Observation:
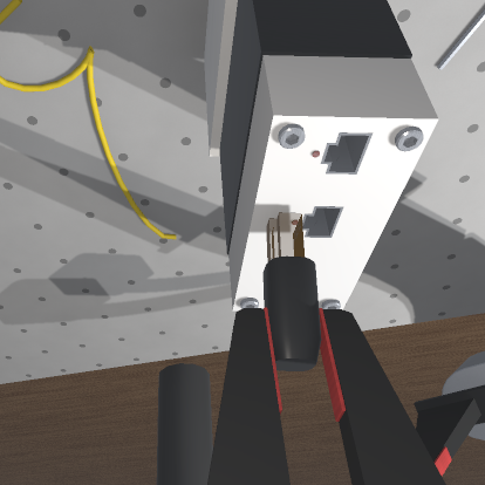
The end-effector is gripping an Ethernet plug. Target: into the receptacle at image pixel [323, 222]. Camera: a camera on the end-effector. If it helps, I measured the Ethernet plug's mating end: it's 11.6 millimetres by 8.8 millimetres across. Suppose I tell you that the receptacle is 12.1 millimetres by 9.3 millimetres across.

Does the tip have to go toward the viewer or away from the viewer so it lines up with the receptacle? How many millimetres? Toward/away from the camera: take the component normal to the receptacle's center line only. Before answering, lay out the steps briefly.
Tip at (286, 222), receptacle at (323, 222)
Gap along the axis ≈ 1.4 mm
Pushed straight in, it lands at (285, 219)
Its miss has a component of 10.8 px toward the viewer
Scale that way ≈ 2.24 px/mm
Offset = 10.8 / 2.24 = 4.8 mm
=> 4.8 mm away

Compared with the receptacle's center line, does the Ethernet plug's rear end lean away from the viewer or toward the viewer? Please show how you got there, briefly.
Tip at (286, 222)
30 mm back along its center line: (291, 315)
If it were straight, that would be at (299, 305)
The difference has a component of 11.1 px away from the viewer
At about 2.04 px/mm, that's 11.1 / 2.04 = 5.4 mm
Its rear end leans asin(5.4 / 30) = 10° that way, so its tip points toward the viewer
=> away
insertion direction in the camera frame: [0.01, -0.81, 0.59]
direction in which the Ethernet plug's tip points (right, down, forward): [0.04, -0.91, 0.41]
